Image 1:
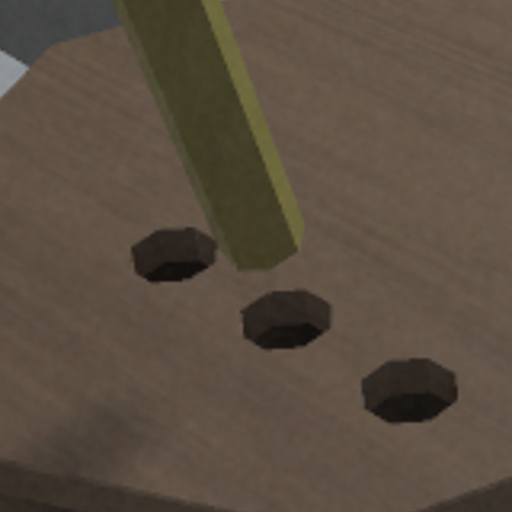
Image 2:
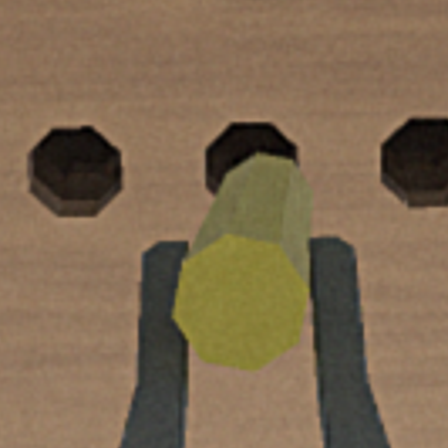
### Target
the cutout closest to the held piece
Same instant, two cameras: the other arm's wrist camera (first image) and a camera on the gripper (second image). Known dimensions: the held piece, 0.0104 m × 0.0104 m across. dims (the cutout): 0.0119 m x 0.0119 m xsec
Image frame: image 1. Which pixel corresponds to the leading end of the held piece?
(262,238)
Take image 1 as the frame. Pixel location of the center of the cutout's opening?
(285,319)
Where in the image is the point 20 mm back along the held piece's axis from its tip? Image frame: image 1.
(218,130)
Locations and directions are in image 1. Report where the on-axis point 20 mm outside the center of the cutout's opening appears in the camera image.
(267,194)
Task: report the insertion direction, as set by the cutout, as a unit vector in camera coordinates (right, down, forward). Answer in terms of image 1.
[0.05, 0.78, 0.62]
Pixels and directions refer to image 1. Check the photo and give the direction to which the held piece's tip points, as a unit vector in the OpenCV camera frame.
[0.18, 0.62, 0.76]
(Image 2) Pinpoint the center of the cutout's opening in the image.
(251,167)
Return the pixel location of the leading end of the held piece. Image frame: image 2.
(266,199)
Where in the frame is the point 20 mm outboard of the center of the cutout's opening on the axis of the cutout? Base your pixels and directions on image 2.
(253,227)
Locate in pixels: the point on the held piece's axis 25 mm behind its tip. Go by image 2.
(259,228)
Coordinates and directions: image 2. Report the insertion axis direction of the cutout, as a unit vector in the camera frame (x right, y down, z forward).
[0.00, -0.25, 0.97]
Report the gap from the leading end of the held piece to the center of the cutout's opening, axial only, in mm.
12.7 mm
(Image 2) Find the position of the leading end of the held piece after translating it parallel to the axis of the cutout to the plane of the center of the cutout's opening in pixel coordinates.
(264,163)
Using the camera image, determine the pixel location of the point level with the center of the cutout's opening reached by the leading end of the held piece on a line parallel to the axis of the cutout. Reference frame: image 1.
(273,316)
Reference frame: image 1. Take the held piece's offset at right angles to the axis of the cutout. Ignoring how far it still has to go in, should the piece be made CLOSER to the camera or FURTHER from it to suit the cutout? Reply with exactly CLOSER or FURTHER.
CLOSER
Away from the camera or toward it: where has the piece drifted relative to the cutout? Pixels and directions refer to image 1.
Away from it
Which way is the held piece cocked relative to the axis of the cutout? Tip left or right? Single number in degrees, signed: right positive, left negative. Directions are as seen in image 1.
9.4
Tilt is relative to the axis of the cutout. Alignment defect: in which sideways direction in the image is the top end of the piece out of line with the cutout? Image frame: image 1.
Left
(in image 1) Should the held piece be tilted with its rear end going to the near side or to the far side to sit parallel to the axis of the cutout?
far side
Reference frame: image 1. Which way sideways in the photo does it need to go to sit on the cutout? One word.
right
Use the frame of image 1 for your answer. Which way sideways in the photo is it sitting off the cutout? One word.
left
